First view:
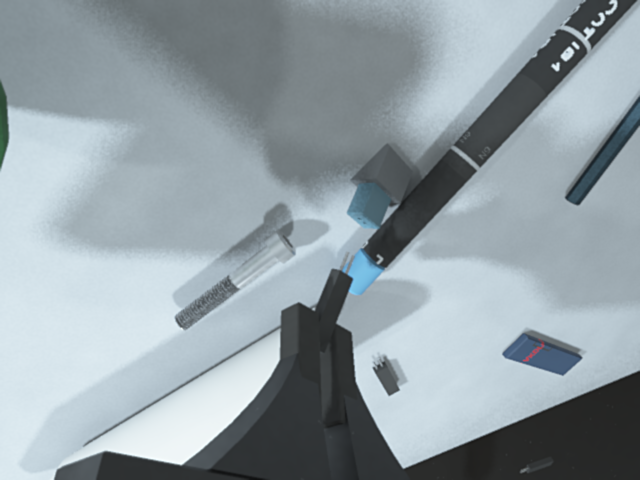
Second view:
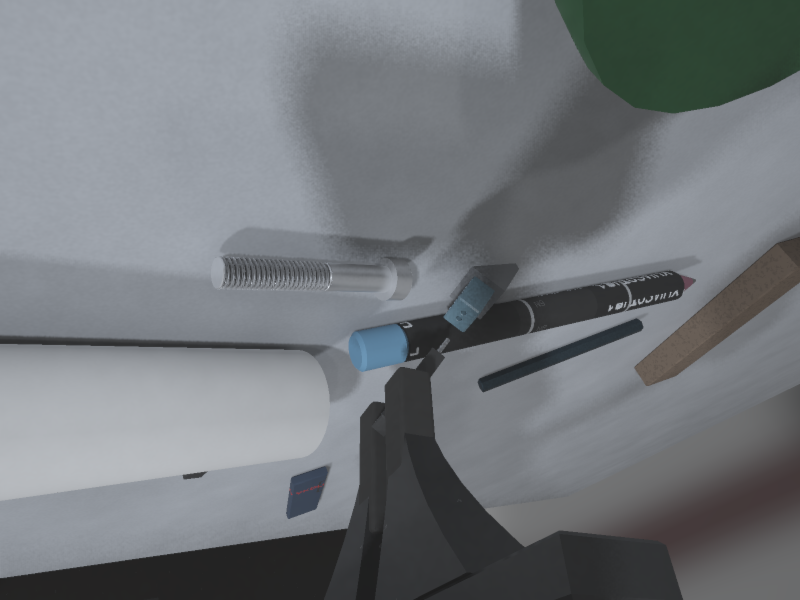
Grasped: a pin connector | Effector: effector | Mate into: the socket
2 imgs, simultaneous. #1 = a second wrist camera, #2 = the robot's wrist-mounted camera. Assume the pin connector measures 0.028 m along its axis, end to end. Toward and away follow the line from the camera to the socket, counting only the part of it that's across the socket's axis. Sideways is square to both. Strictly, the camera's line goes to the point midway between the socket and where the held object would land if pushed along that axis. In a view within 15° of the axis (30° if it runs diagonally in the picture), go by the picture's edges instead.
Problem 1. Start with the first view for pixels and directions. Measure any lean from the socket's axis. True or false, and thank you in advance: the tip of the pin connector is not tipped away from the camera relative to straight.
True
